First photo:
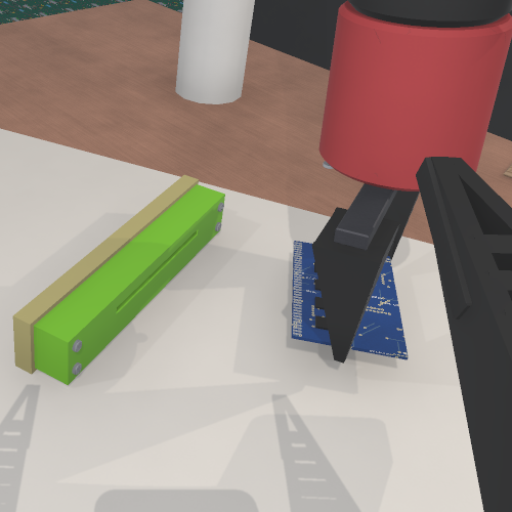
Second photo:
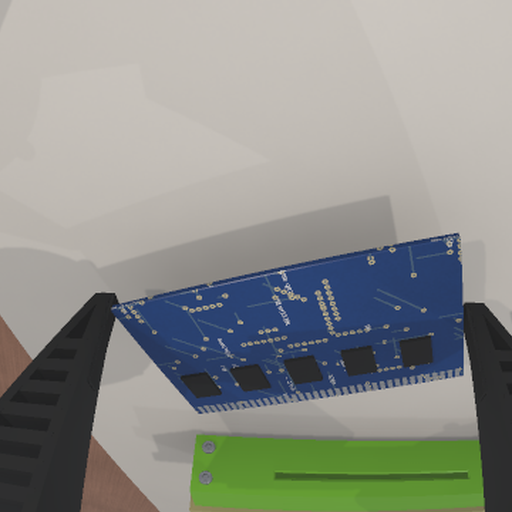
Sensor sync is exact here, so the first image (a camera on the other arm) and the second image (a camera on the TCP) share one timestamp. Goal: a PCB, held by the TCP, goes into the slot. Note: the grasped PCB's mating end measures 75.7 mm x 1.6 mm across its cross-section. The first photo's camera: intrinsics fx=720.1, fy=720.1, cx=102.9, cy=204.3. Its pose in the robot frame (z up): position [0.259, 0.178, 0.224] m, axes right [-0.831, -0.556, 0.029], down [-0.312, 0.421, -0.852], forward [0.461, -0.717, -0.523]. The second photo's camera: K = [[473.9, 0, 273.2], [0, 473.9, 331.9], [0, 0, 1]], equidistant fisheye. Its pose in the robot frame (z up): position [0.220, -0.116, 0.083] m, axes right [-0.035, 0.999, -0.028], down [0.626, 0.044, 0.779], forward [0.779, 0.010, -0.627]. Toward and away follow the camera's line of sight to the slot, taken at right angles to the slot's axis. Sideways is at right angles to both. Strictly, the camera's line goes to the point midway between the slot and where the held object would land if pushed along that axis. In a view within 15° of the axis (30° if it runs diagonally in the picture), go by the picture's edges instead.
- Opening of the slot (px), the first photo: [160, 268]
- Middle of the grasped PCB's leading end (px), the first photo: [292, 284]
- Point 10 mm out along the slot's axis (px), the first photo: [178, 275]
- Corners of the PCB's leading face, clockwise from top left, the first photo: [293, 242], [291, 333], [291, 335], [293, 244]
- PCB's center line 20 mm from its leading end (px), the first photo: [336, 292]
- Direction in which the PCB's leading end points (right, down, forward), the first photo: [-0.97, -0.16, 0.18]
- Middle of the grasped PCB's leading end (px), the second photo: [324, 395]
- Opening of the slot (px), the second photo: [376, 476]
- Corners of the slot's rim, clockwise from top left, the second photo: [276, 471], [466, 471], [467, 477], [276, 478]
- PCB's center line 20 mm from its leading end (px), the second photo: [305, 353]
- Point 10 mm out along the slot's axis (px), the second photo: [382, 466]
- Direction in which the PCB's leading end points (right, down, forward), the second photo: [0.31, 0.61, 0.72]
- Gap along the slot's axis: 0.056 m
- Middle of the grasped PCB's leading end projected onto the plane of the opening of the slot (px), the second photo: [305, 472]
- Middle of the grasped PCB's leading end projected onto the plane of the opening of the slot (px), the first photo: [186, 244]
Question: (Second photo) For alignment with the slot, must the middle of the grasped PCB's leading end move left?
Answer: No
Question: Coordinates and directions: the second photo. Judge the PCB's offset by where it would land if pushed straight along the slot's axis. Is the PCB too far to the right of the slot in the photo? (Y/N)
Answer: N
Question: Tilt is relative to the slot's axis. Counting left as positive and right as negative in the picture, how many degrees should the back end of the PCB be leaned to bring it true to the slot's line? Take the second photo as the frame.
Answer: -19°
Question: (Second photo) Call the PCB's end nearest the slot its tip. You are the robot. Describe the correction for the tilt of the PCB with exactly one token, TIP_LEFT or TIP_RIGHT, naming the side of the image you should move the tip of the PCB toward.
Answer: TIP_LEFT
